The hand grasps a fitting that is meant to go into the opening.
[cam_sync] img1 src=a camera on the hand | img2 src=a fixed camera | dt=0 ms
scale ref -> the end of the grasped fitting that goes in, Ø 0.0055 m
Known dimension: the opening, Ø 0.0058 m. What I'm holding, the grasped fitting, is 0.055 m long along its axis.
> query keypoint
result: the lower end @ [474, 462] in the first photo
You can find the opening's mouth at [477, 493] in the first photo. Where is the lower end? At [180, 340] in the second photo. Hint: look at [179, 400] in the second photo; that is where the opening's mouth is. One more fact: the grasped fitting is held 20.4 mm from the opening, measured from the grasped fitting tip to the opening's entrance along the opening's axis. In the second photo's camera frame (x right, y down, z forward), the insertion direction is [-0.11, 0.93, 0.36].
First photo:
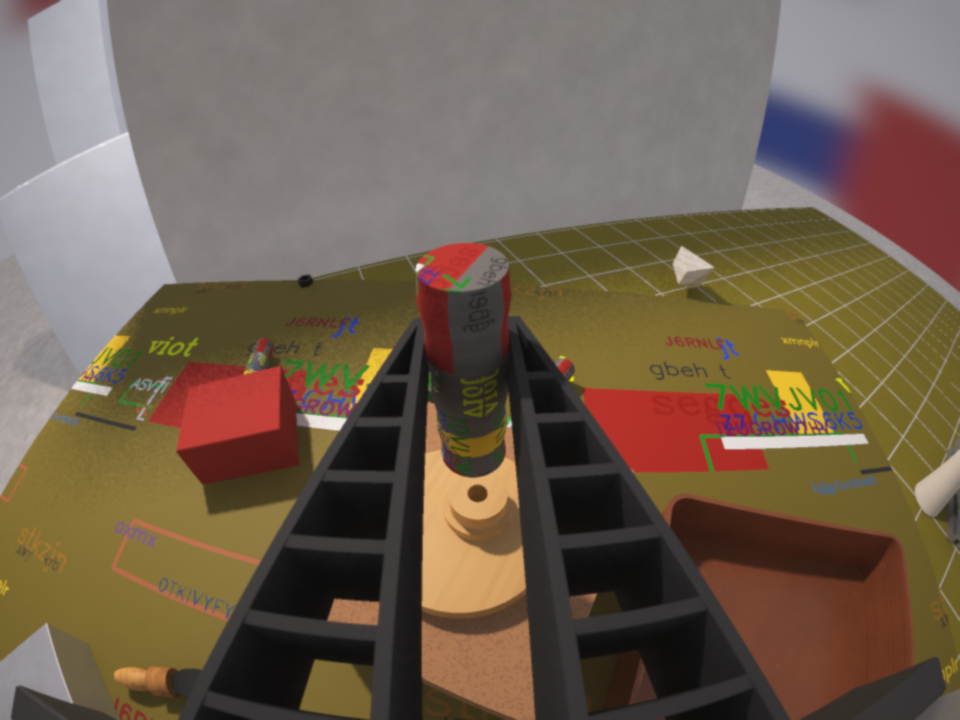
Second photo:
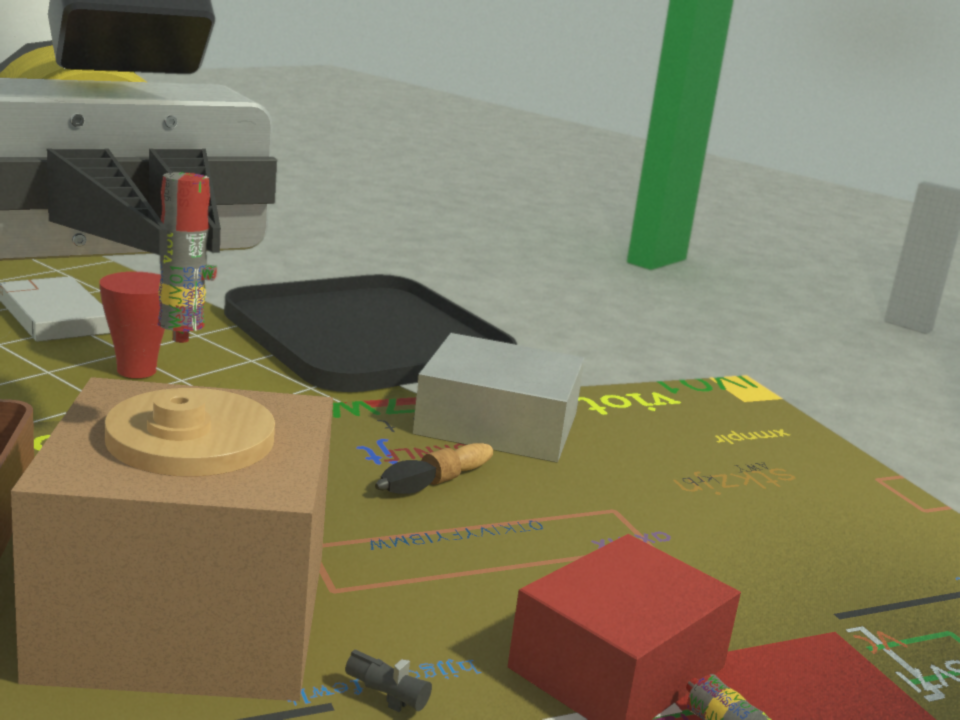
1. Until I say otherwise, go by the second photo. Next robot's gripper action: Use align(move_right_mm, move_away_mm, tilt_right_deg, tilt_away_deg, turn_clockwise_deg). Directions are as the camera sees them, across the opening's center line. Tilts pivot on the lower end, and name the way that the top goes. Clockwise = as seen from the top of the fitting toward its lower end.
align(0.0, -3.2, -1, -3, 0)
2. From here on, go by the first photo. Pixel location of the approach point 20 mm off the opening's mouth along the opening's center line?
[477, 453]
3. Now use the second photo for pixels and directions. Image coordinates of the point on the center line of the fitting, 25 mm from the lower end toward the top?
[183, 268]
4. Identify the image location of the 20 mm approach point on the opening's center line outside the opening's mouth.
[180, 345]
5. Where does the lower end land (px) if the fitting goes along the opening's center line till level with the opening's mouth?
[179, 396]
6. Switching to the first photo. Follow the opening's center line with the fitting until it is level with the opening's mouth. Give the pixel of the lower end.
[474, 502]
